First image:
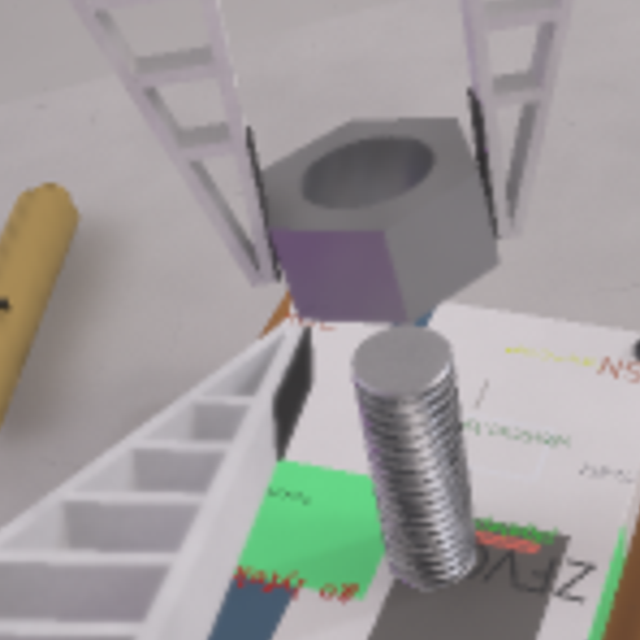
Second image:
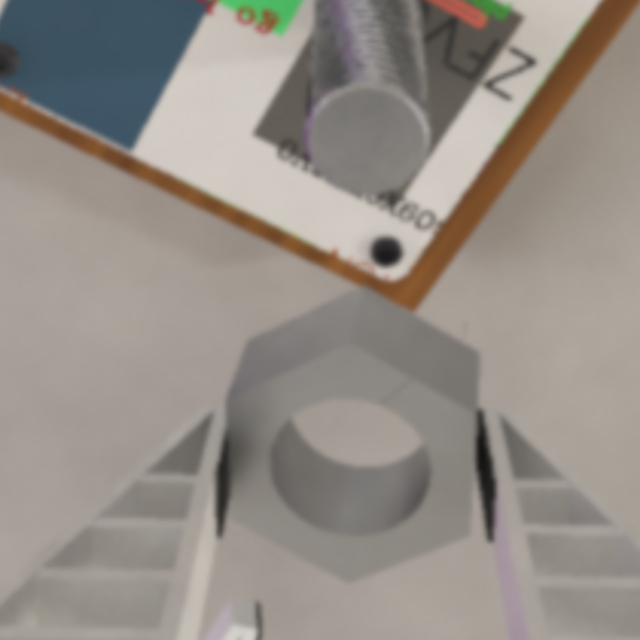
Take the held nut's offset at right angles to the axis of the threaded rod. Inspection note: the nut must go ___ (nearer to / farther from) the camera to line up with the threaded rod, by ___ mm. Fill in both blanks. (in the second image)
Nearer to, 16 mm
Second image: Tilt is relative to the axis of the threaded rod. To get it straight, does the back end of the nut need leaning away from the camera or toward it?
Away from the camera
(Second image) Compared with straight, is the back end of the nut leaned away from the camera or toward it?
Toward the camera
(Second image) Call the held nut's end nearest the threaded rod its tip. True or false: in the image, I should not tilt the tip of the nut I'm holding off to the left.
False
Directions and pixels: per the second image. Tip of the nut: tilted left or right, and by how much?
Right by 5°
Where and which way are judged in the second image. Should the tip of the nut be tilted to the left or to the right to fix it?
The tip should be tilted to the left.
